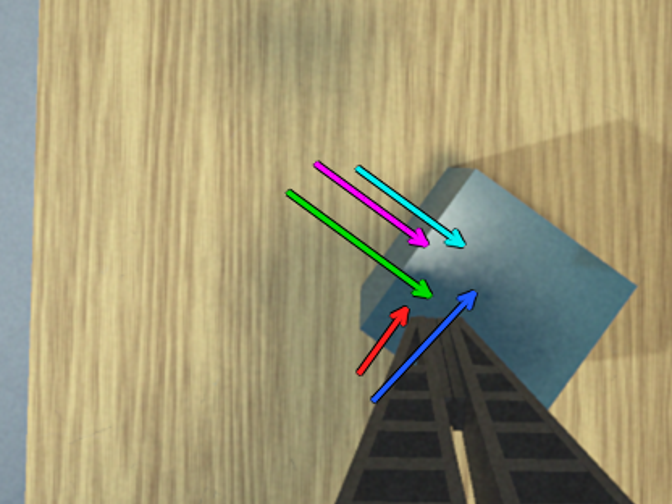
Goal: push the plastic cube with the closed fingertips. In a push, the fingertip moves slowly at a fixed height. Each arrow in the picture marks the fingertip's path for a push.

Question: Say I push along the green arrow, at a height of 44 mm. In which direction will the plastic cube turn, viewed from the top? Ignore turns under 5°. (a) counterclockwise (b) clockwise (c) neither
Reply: a
